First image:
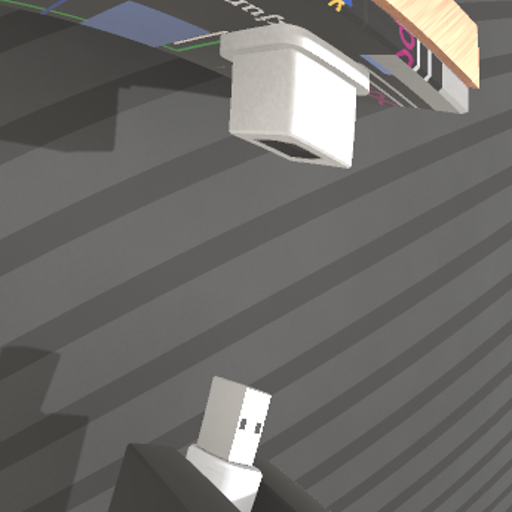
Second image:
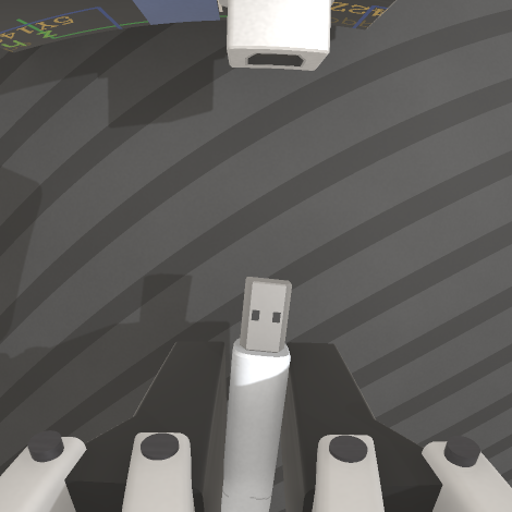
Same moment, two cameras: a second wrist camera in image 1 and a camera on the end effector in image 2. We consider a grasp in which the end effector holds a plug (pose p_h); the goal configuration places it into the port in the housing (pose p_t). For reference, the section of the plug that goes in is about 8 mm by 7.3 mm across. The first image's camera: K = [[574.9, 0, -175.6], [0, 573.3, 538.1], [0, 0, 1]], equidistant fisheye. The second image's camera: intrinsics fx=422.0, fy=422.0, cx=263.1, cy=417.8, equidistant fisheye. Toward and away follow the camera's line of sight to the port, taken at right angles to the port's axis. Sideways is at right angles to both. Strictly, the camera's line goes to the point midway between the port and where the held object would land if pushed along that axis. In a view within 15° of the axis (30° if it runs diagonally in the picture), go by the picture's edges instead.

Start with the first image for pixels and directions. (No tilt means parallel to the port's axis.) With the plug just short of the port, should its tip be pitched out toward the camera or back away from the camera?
Out toward the camera
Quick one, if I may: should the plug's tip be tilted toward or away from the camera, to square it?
Toward
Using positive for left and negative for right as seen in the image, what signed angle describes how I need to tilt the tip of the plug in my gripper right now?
-3°
